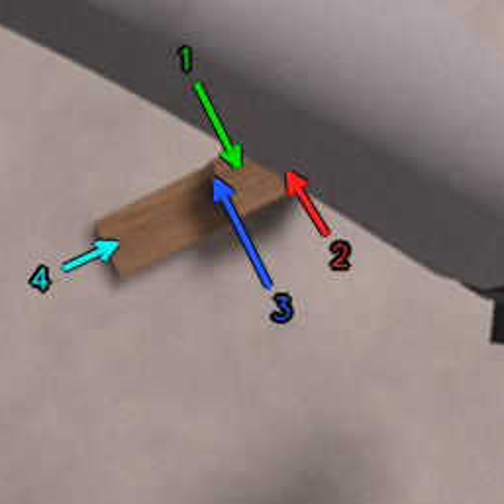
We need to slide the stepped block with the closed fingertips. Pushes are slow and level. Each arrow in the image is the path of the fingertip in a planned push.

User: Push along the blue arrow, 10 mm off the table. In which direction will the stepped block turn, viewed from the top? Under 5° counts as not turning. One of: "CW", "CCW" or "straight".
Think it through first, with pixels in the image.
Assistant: The push goes from (268, 285) to (216, 181).
In the image, it goes mostly up.
The center of mass is at (236, 184).
The push's line passes left of the center of mass.
Pushing up, left of the center of mass, turns it clockwise.
Answer: CW
